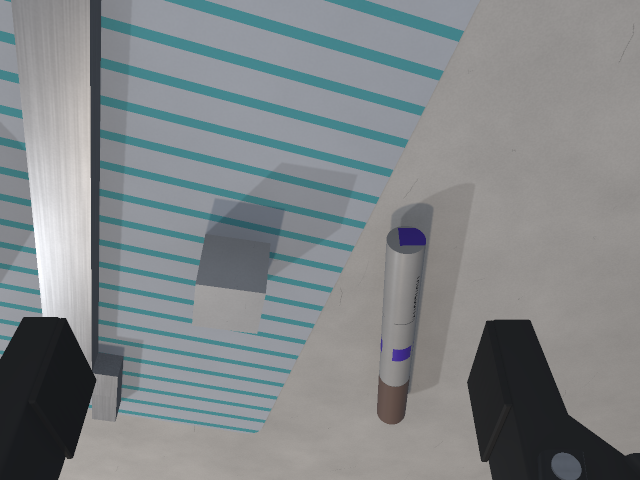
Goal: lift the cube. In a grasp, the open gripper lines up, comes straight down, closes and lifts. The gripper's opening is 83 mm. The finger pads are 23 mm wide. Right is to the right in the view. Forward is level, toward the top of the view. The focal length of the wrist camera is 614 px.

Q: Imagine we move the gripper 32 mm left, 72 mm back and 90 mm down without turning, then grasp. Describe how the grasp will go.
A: It's held firmly, and lifts cleanly.
